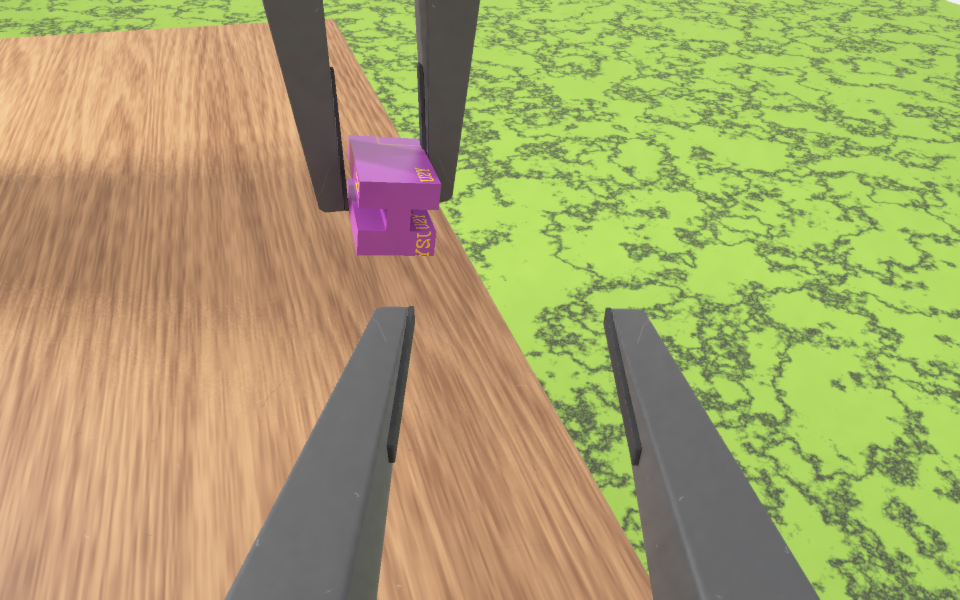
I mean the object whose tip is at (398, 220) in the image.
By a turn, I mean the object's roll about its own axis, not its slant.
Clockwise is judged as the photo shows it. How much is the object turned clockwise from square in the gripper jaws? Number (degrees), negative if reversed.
7

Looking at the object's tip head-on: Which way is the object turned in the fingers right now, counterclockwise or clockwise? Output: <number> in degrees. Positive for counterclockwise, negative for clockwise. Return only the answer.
-7

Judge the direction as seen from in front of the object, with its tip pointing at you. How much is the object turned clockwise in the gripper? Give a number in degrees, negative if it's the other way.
7
